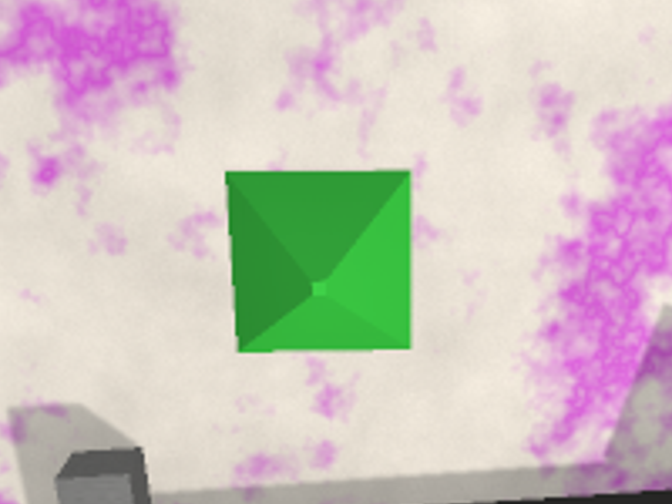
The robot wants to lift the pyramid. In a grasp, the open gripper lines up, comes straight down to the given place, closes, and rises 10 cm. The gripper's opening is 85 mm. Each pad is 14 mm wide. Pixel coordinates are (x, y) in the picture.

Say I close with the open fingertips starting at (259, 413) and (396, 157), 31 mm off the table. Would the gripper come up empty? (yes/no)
yes
